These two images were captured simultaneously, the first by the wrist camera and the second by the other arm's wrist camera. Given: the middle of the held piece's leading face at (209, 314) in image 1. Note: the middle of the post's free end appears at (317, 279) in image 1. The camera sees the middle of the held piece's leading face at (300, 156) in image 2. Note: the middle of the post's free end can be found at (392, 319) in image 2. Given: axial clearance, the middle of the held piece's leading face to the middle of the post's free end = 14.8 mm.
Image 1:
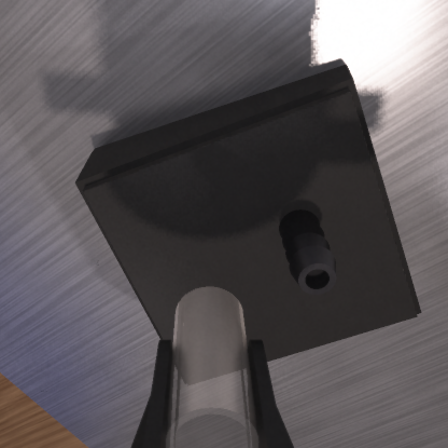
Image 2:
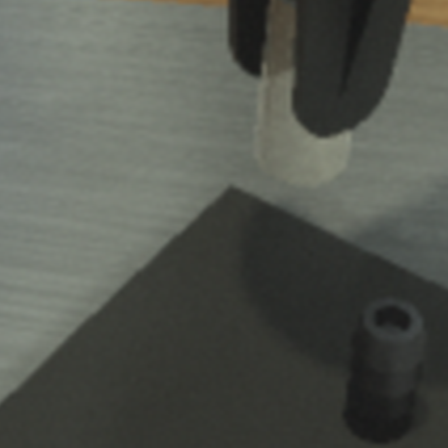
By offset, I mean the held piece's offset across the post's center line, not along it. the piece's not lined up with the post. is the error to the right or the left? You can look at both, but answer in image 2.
to the left
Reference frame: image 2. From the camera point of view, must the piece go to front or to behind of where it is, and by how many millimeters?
To front, 22 mm
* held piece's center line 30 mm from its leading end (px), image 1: (211, 420)
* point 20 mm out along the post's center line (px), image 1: (335, 332)
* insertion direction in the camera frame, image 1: [0.00, -0.37, 0.93]
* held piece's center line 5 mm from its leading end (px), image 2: (303, 134)
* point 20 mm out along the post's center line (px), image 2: (405, 235)
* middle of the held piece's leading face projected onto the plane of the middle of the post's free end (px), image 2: (295, 218)
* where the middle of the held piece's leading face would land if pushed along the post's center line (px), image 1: (208, 277)
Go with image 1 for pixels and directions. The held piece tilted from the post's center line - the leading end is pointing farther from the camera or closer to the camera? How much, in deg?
farther, 2°
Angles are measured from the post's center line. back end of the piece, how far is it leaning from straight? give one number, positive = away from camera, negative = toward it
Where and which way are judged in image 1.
-2°
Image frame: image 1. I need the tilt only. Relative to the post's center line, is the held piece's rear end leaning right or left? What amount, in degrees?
right, 1°
